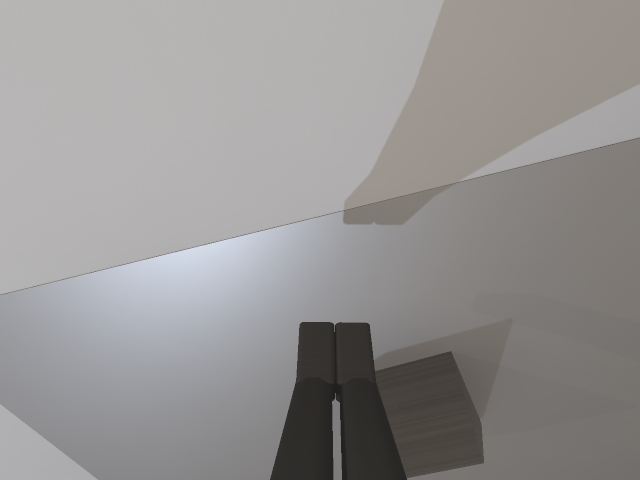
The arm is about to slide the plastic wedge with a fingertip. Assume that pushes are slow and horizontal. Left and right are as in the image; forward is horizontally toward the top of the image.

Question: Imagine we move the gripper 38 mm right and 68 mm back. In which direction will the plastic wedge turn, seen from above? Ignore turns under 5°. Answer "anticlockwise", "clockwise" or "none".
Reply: clockwise

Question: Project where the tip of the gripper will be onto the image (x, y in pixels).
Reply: [436, 459]
